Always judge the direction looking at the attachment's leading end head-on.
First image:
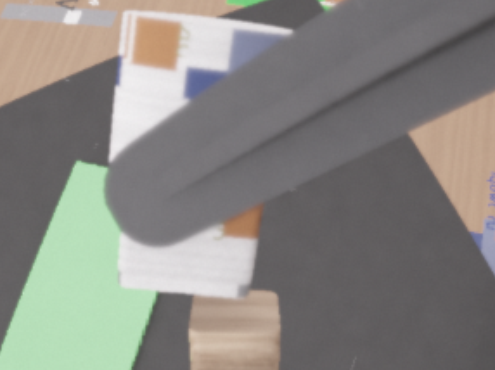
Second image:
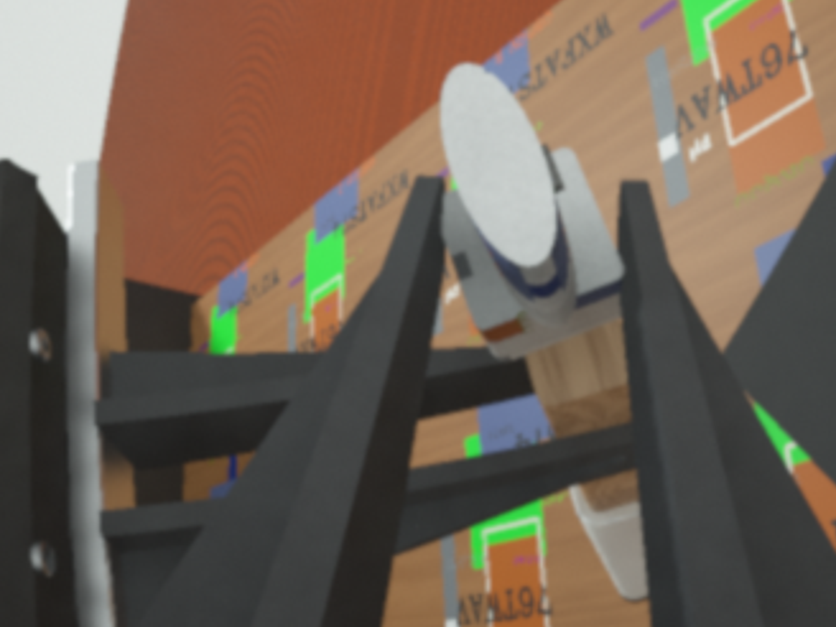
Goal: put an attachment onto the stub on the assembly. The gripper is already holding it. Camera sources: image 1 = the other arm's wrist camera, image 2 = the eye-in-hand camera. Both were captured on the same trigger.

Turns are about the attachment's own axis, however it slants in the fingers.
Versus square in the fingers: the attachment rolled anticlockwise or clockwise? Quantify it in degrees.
clockwise, 21°

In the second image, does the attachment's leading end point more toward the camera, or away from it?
away
